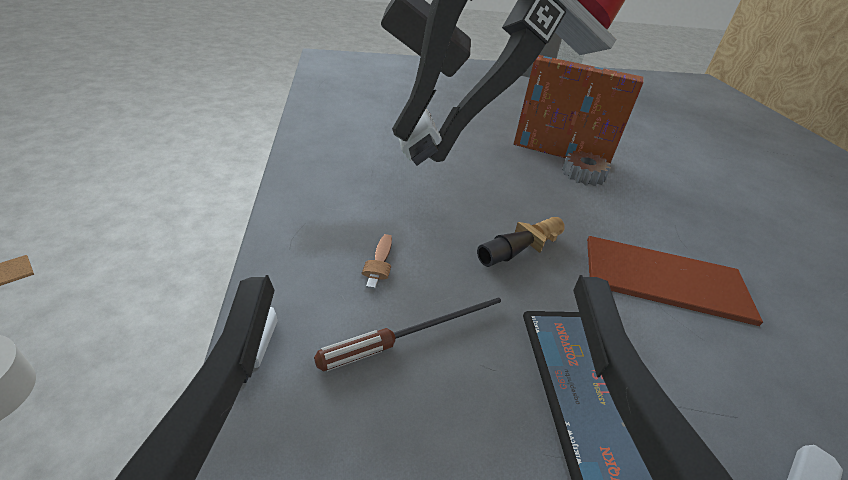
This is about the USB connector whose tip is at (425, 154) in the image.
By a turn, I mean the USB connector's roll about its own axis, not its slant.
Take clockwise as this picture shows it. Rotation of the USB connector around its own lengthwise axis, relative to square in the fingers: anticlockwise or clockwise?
Clockwise

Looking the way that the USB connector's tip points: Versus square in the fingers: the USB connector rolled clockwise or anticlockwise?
Anticlockwise
